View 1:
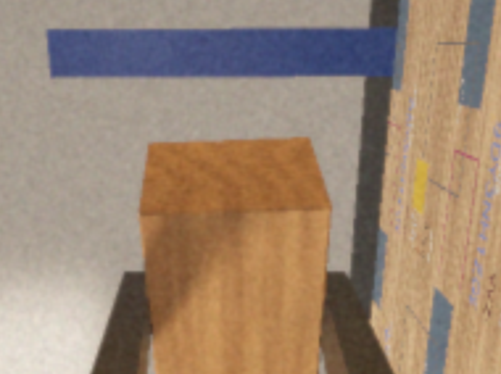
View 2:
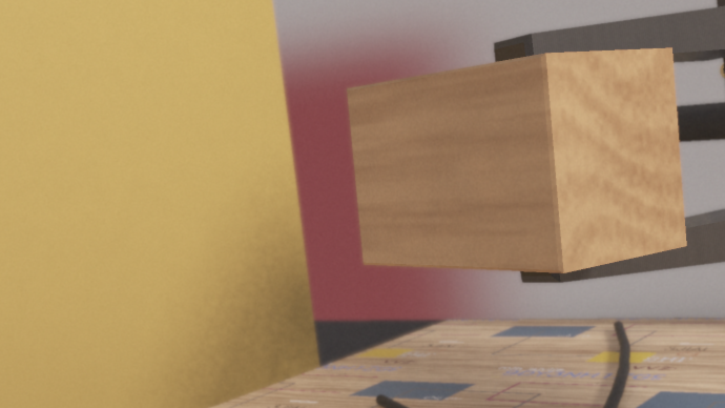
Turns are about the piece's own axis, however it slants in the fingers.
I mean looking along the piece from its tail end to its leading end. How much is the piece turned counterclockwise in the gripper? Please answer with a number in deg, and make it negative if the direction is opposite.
+2
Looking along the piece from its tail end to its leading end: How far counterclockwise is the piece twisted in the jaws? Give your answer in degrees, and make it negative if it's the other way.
+2
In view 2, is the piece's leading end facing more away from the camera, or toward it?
toward
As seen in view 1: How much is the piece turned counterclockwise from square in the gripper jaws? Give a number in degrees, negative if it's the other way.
+2
